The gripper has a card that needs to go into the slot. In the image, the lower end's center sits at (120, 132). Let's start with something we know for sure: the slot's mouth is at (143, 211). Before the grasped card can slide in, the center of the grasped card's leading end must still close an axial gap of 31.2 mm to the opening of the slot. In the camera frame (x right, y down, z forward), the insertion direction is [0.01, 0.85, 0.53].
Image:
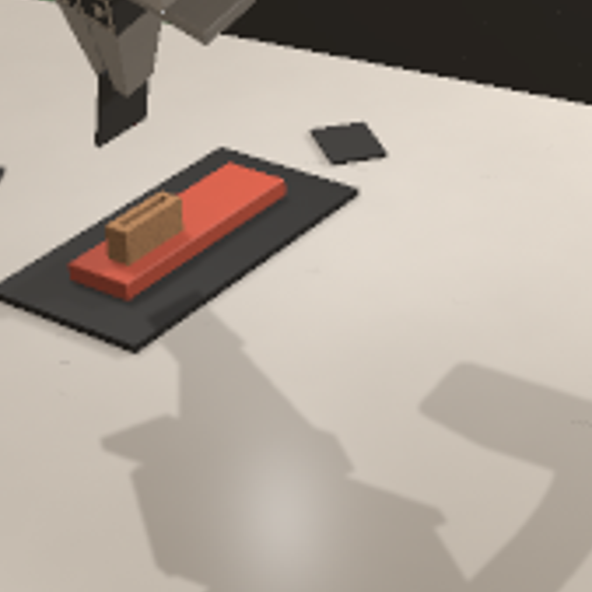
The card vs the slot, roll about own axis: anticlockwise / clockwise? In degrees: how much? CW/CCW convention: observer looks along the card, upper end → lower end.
3° clockwise
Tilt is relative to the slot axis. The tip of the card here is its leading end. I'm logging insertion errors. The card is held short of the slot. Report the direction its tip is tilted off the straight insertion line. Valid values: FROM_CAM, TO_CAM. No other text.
FROM_CAM
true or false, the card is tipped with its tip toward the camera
false
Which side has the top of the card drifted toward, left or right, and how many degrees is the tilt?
Right, 7°
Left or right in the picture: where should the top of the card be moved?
Left
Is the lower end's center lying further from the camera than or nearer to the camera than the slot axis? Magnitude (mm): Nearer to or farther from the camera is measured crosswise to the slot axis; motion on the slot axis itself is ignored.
Can't tell exactly from this view: probably between 1.0 mm nearer and 11.0 mm further. I'd look again from closer, or from another side.
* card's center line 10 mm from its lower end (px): (122, 110)
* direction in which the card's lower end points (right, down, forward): [-0.14, 0.70, 0.70]
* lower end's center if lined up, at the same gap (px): (136, 133)
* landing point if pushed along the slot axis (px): (127, 210)
